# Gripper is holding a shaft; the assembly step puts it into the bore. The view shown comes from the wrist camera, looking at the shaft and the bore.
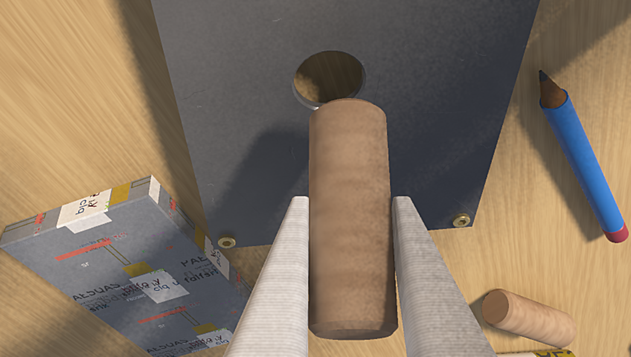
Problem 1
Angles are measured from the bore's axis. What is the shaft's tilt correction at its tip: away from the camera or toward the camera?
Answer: The tip needs 18° away from the camera.
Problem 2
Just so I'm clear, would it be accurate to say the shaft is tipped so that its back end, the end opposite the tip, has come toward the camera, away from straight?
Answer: No
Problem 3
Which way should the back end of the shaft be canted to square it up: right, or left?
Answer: It should be canted right.
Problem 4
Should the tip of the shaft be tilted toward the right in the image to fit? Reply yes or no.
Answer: no
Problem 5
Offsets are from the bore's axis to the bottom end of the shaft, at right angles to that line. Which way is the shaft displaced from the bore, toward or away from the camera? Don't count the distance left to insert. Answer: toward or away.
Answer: toward
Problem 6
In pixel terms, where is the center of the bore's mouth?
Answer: [329, 82]
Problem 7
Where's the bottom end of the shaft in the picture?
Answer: [347, 115]
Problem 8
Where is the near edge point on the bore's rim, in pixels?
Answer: [322, 53]
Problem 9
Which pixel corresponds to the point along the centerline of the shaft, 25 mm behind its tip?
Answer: [349, 208]
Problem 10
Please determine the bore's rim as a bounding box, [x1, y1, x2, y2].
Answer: [294, 52, 363, 109]
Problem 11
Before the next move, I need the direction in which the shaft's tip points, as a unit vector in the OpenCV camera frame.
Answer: [0.00, -0.91, 0.41]
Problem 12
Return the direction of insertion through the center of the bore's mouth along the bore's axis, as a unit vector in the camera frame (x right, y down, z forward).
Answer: [-0.10, -0.72, 0.68]
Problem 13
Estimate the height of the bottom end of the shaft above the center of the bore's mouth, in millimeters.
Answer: 18.3
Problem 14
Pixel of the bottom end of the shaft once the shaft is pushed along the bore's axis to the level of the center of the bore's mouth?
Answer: [338, 72]
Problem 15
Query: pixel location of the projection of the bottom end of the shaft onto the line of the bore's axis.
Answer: [337, 125]
